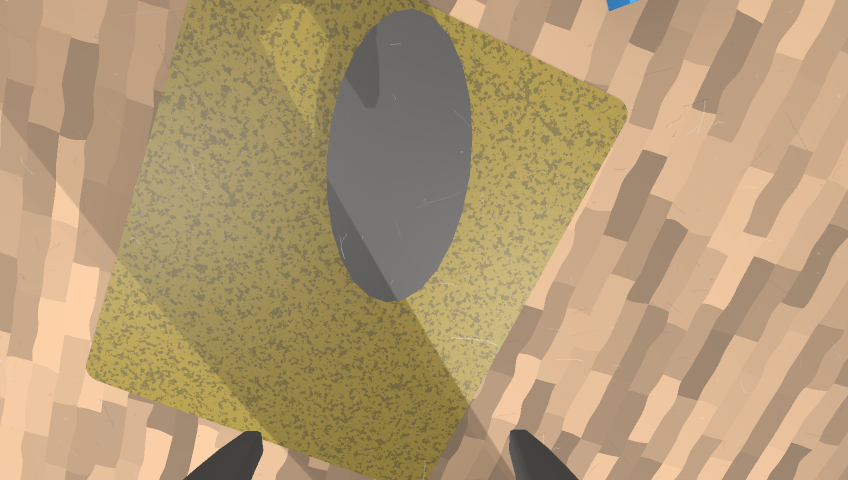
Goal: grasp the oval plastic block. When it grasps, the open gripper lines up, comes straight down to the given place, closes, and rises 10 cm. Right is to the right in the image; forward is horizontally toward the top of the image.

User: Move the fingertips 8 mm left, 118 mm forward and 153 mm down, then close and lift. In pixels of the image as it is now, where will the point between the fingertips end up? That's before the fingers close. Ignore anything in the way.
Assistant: [384, 35]

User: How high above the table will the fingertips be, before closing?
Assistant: 14 mm

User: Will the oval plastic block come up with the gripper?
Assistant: No.
